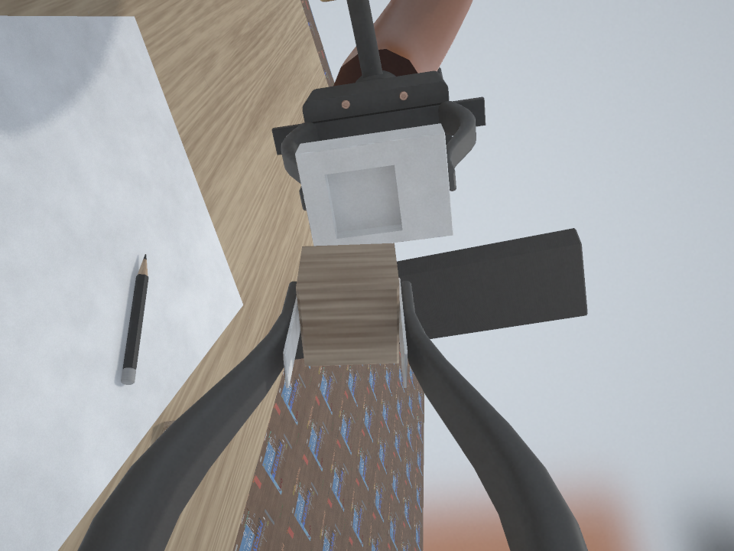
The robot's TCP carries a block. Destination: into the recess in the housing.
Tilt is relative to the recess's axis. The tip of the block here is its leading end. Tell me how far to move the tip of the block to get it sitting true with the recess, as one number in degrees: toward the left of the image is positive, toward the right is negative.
-3°
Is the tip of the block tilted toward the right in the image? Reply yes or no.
no
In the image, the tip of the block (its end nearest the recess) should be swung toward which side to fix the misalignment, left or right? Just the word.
right
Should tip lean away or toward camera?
away
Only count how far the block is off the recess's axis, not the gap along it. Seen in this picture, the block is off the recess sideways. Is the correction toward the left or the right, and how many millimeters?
Toward the right, 2.6 mm
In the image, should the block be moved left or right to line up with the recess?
Right
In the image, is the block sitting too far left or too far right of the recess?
Left
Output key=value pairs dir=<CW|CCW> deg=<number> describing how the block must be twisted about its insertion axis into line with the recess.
dir=CCW deg=7
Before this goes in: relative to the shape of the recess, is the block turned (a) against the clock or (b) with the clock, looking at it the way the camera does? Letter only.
b
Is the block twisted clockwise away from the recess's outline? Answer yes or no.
Yes
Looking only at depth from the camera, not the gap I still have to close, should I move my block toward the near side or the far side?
Toward the near side.
